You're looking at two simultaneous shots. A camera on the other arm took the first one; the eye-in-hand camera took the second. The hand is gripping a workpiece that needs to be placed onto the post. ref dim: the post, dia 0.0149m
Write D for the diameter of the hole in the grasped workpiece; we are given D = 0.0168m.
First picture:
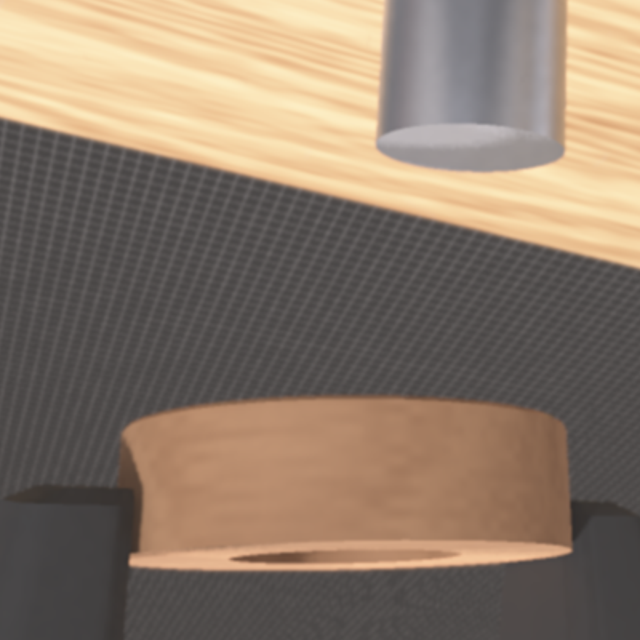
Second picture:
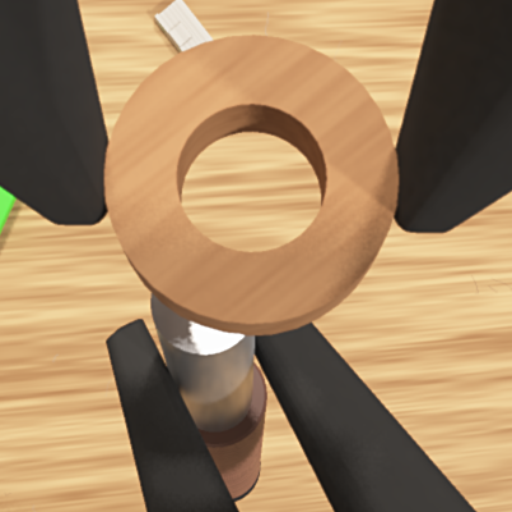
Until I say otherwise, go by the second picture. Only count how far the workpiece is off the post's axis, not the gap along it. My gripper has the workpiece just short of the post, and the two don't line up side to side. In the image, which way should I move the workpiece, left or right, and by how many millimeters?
Left, 7 mm
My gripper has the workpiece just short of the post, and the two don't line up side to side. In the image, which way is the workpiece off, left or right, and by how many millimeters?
Right, 7 mm
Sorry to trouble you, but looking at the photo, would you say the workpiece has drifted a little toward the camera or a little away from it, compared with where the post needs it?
away
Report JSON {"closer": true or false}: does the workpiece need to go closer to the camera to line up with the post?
{"closer": true}
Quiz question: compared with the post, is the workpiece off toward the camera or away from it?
Away from it
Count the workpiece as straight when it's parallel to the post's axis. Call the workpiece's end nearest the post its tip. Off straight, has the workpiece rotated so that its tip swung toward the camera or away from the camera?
Away from the camera
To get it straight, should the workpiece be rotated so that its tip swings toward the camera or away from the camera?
Toward the camera
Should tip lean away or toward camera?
toward
